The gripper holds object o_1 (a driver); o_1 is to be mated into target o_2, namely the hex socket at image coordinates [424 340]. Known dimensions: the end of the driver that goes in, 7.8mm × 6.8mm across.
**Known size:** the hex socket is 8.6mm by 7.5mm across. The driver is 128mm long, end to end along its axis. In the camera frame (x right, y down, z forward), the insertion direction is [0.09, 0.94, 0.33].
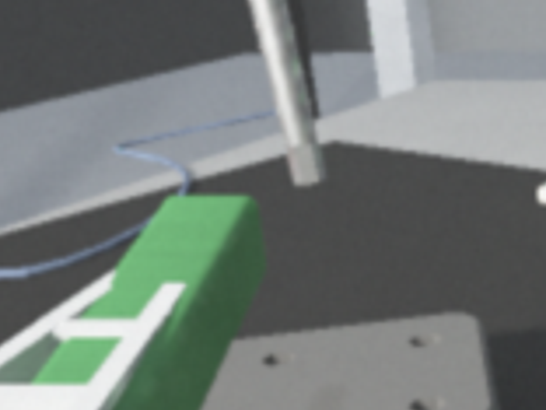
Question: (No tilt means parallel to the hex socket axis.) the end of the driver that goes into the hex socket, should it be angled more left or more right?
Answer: left
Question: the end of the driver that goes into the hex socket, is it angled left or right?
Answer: right
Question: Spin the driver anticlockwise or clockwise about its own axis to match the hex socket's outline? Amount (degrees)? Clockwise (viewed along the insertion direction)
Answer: Hard to tell from this view: somewhere between 37 deg clockwise and 13 deg anticlockwise. A closer look or another angle would help.
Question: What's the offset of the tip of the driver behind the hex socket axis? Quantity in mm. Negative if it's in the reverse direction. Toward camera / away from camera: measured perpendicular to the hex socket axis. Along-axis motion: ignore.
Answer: 7.9
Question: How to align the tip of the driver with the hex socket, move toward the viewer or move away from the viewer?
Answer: Toward
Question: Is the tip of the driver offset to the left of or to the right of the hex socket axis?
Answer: Left
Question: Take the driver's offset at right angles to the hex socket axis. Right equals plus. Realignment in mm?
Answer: 21.8 mm
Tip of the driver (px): (311, 181)
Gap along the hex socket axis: 42.6 mm
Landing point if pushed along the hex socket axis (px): (337, 341)
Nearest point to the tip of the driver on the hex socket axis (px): (403, 177)
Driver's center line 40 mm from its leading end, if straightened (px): (283, 13)
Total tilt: 4 deg
